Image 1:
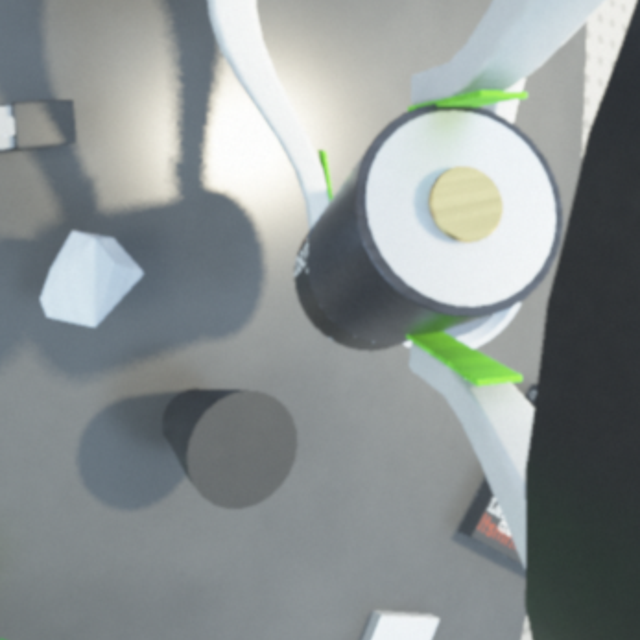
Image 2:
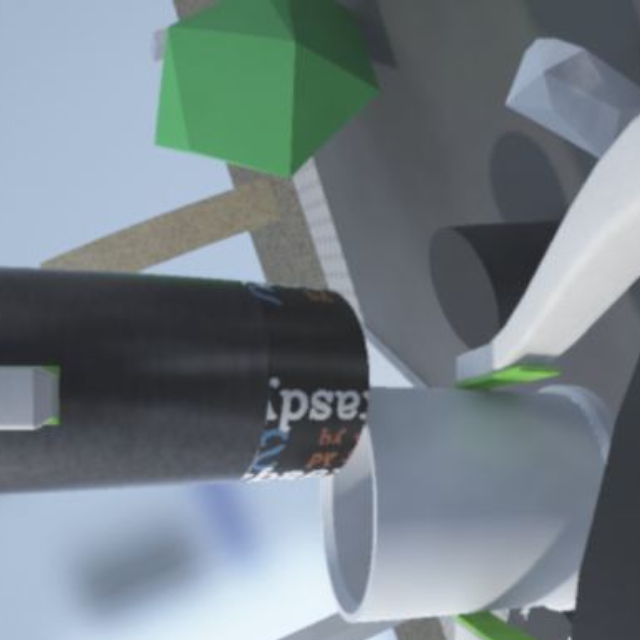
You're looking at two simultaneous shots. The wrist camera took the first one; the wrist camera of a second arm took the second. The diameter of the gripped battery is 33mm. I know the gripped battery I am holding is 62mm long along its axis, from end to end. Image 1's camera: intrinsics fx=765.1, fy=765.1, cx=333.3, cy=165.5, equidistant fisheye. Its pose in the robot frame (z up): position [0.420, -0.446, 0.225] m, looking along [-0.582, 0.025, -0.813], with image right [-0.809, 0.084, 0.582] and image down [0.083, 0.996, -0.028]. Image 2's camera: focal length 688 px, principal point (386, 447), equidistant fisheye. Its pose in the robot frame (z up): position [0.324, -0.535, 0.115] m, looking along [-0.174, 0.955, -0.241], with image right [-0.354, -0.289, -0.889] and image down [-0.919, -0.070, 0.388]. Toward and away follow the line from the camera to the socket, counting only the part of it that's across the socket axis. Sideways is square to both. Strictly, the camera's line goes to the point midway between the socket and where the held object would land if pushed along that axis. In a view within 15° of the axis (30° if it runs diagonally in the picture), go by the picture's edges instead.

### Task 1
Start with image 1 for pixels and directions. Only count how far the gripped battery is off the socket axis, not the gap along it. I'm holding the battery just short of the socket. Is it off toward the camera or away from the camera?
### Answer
It's off toward the camera.
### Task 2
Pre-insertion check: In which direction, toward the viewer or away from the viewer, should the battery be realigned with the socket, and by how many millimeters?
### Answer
Away from the viewer, 19.4 mm
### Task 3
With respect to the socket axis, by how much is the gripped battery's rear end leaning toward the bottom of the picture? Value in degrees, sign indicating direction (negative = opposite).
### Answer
-16
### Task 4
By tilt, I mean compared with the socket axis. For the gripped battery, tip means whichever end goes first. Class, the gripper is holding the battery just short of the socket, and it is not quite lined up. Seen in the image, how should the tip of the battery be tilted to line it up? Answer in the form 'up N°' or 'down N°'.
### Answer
up 16°
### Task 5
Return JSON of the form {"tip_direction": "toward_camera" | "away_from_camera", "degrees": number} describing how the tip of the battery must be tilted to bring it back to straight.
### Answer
{"tip_direction": "toward_camera", "degrees": 9}
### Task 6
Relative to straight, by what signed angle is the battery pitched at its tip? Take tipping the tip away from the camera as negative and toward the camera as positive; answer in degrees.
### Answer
-9°
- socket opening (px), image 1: (450, 266)
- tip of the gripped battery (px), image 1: (367, 276)
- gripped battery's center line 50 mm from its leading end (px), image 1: (440, 223)
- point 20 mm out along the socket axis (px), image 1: (485, 278)
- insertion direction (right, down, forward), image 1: [-0.22, 0.00, 0.98]
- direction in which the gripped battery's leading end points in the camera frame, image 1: [-0.19, 0.31, 0.93]
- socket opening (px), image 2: (343, 504)
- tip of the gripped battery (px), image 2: (319, 382)
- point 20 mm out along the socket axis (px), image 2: (232, 506)
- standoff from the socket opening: 5.0 mm
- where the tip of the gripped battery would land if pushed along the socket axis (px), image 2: (347, 383)
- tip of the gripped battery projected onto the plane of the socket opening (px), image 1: (362, 273)
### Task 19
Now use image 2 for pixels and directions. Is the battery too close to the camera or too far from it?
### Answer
Too close
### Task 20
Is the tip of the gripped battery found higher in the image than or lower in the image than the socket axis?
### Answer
higher
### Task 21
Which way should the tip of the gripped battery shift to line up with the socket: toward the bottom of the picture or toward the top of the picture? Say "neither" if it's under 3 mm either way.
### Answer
down
